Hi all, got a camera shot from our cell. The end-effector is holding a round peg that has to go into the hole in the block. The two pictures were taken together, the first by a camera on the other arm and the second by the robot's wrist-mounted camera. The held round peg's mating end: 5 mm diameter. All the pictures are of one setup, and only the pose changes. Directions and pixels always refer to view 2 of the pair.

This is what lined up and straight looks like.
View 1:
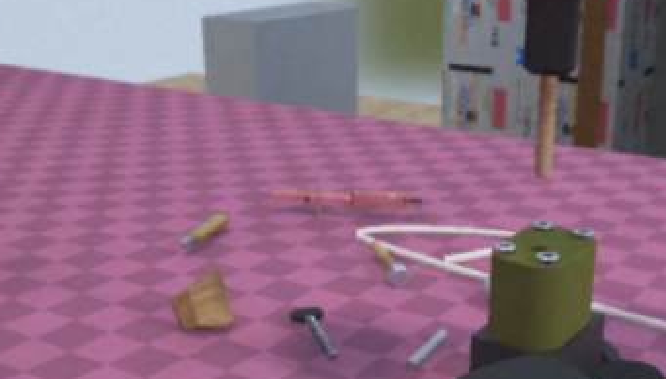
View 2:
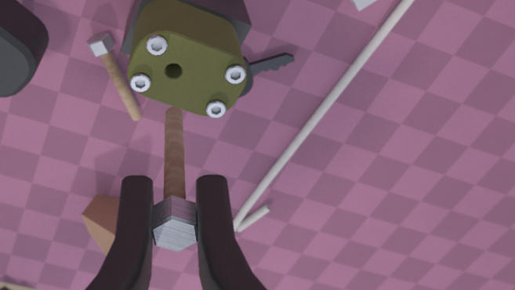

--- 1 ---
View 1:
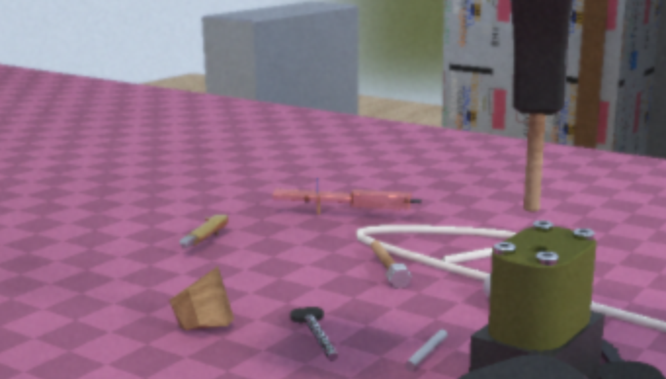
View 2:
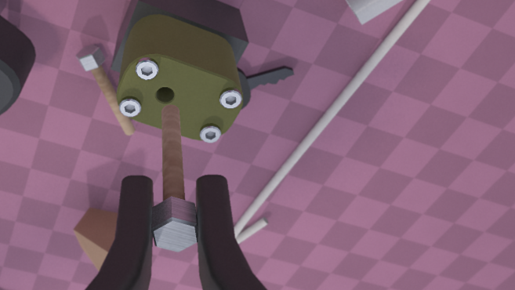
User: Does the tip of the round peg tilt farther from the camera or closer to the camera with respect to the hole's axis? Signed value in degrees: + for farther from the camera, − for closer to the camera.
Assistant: 0

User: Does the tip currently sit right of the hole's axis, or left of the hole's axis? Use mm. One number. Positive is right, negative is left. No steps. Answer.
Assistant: 1.6

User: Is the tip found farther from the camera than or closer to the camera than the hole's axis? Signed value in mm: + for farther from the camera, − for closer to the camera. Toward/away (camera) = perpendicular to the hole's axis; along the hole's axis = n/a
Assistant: -2.7

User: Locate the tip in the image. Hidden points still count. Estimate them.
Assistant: (170, 110)

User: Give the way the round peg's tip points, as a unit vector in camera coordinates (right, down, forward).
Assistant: [-0.03, -0.56, 0.83]

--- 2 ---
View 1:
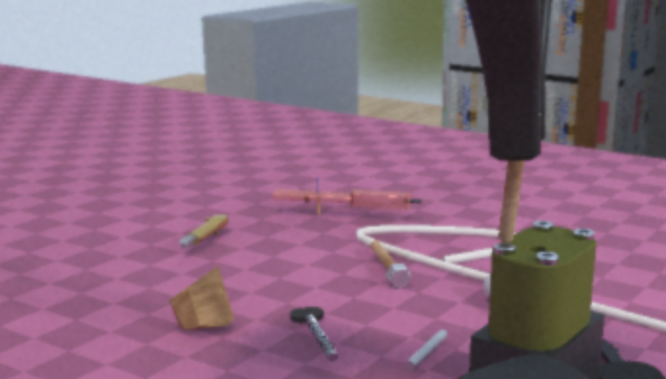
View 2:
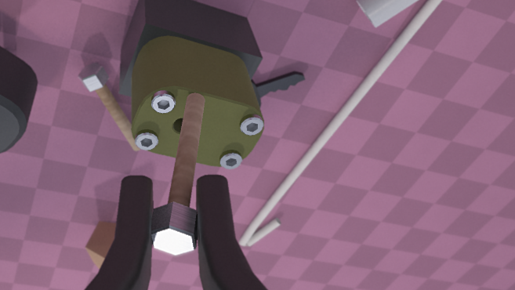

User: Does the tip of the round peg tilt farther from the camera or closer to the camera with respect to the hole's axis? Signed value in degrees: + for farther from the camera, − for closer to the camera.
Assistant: -4

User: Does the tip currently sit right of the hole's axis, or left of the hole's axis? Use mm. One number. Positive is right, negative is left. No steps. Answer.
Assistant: 4.7

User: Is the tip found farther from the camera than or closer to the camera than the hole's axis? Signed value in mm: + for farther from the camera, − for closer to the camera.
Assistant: -9.9

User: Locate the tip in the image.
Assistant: (196, 98)

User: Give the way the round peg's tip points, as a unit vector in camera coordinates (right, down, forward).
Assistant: [0.14, -0.67, 0.73]

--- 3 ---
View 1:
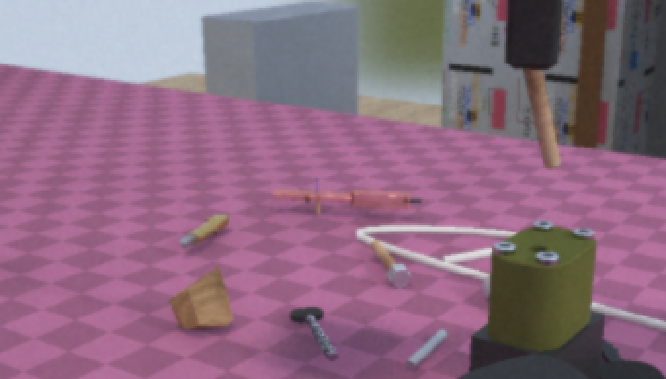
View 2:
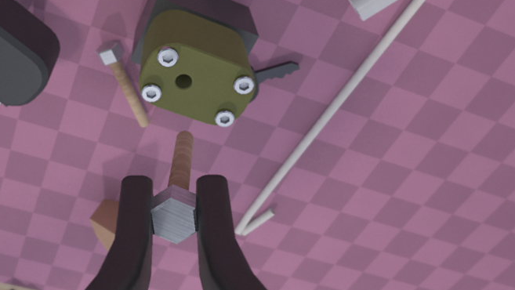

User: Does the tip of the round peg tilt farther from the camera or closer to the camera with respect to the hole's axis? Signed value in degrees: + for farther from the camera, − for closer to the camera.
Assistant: 15

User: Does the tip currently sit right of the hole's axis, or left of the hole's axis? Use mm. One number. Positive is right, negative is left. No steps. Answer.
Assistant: -0.3

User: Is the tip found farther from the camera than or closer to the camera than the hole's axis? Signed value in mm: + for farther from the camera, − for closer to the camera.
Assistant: 2.9

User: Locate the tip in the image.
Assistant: (185, 137)

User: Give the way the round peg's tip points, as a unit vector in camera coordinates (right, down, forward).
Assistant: [0.08, -0.31, 0.95]

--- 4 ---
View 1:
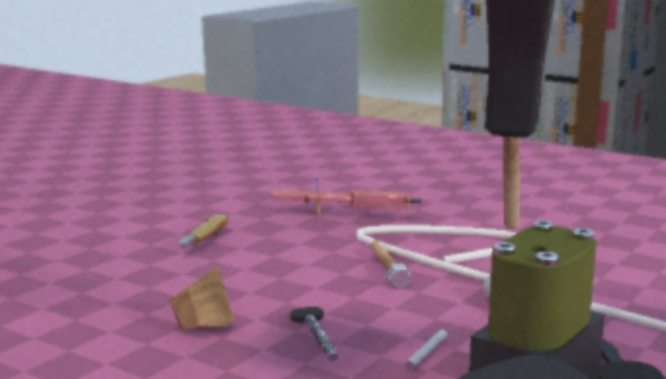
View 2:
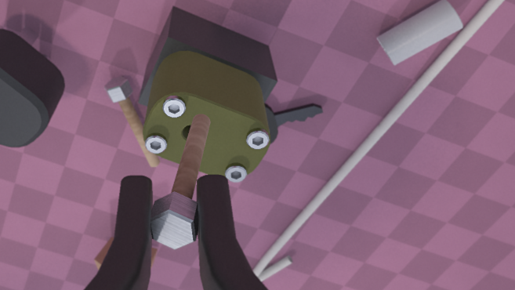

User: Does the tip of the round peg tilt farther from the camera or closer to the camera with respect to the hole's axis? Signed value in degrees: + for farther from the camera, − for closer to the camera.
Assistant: 3

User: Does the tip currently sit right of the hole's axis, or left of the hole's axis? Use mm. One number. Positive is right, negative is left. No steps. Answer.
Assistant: 2.9

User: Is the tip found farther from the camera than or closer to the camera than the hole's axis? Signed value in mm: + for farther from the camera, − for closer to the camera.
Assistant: -8.5

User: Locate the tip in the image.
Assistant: (201, 120)

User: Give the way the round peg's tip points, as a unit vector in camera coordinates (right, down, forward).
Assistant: [0.19, -0.47, 0.86]
